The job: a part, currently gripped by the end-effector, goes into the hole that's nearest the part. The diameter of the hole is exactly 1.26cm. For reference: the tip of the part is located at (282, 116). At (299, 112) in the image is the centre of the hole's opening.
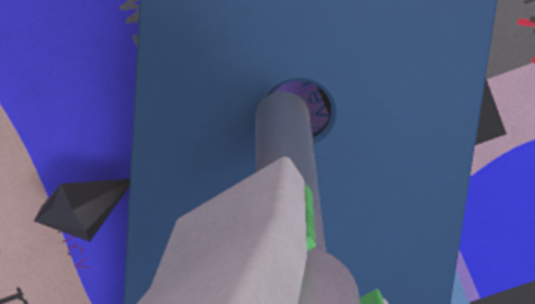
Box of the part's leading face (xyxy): [255, 91, 309, 140]
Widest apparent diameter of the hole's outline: 65 px
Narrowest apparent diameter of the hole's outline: 60 px
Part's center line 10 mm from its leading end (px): (283, 141)
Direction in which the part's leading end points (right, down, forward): [-0.02, -0.30, 0.95]
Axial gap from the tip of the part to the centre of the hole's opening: 1.8 mm
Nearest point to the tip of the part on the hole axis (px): (299, 116)
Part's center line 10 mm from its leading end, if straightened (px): (281, 138)
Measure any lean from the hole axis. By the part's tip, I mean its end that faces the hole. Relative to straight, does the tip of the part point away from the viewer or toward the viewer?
toward
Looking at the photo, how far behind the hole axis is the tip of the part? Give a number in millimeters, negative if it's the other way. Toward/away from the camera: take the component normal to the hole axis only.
-0.1
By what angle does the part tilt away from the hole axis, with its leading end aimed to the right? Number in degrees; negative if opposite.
-2
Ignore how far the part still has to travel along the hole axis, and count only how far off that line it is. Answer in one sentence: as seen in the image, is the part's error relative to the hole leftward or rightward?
Its error is leftward.
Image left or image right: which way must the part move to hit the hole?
Image right
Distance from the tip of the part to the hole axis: 3.3 mm
